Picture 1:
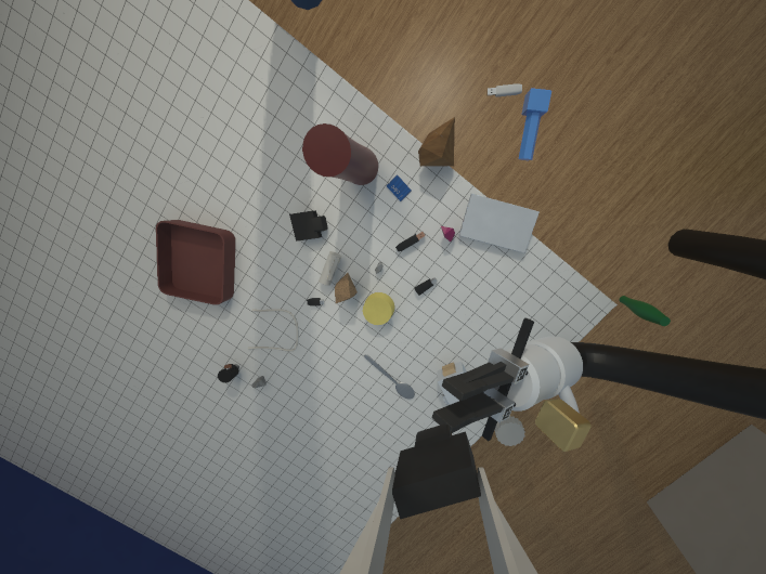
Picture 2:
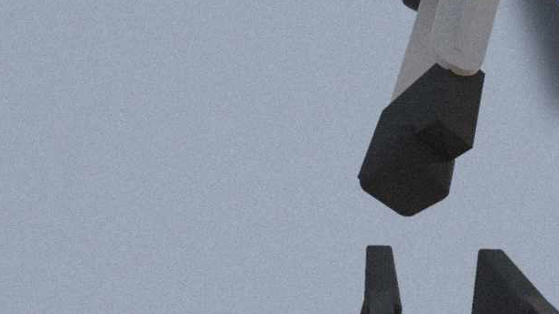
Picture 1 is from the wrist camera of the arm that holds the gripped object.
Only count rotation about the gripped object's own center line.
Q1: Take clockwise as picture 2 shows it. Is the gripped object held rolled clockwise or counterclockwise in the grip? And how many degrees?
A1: 17 degrees clockwise
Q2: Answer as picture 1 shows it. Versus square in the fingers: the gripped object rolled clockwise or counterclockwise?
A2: Counterclockwise
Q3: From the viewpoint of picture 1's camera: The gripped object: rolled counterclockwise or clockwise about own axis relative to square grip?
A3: Counterclockwise
